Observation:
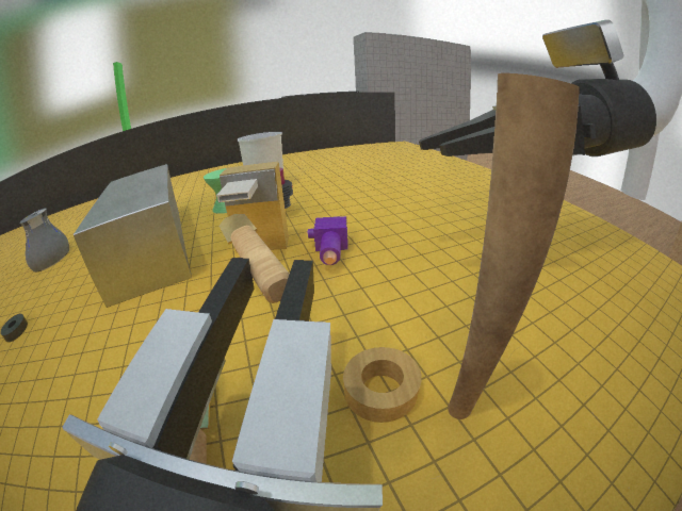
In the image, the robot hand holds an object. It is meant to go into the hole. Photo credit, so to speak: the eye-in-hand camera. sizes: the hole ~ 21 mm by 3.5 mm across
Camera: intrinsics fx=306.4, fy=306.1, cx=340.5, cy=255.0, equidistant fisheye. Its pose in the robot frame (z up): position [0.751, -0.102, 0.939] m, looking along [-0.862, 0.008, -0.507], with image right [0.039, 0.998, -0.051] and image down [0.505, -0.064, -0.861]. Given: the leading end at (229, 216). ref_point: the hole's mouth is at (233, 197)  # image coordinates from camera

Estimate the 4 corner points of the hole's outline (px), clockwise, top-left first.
(218, 196), (247, 192), (248, 197), (219, 201)
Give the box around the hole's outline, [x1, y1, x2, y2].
[218, 192, 248, 201]
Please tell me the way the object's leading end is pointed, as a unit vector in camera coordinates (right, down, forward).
[-0.53, -0.43, 0.73]
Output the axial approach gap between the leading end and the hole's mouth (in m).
0.004
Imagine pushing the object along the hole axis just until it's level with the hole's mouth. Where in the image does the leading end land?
(230, 214)
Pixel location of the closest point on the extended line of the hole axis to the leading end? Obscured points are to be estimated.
(231, 198)
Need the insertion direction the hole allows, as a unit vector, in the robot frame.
[-1.00, -0.03, 0.00]
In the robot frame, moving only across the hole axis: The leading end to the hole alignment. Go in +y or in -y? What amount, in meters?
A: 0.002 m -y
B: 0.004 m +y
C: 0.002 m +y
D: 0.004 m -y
B
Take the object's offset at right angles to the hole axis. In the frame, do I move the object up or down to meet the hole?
up
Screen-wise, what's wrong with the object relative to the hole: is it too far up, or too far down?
It's too far down on the screen.
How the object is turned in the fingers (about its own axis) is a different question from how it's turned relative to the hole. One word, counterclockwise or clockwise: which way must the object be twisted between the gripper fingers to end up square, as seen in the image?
clockwise
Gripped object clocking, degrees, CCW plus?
+12.4°
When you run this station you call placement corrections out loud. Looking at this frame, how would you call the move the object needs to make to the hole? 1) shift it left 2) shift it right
2
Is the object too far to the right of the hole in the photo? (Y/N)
N
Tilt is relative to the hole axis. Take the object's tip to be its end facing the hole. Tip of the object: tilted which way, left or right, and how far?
27.8° to the left
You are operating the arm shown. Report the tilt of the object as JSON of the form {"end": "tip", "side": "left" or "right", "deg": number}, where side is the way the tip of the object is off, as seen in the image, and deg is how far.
{"end": "tip", "side": "left", "deg": 27.8}
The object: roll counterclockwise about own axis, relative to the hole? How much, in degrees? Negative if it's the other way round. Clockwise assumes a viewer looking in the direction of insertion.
9.0
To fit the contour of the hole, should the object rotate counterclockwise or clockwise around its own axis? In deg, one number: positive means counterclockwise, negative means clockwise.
-9.0
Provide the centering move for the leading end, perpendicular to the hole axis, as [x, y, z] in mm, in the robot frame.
[-0.1, 4.3, 12.7]
